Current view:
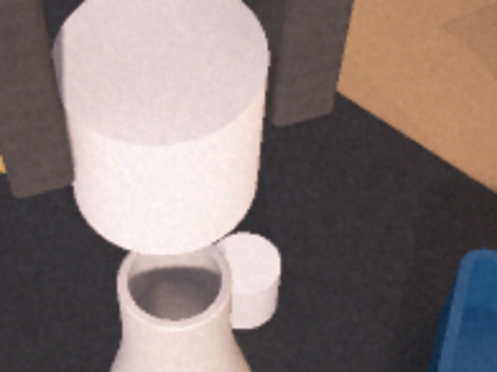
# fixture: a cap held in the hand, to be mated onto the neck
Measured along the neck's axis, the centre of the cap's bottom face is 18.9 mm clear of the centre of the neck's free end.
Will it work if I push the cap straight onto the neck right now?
No. Swing the cap's back end 4 deg to the far side, pivoting on its leading end. Then push it straight on.
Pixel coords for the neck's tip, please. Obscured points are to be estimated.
(174, 279)
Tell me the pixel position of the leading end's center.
(164, 176)
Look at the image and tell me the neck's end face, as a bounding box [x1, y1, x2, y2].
[117, 232, 232, 329]
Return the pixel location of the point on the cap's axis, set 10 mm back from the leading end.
(161, 113)
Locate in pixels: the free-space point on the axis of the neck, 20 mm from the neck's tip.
(168, 169)
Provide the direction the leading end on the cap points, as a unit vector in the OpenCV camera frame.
[0.11, 0.47, 0.88]
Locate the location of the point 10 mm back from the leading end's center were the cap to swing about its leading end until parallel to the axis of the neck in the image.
(160, 107)
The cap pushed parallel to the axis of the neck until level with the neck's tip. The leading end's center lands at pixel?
(170, 279)
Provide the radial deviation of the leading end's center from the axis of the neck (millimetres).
0.5
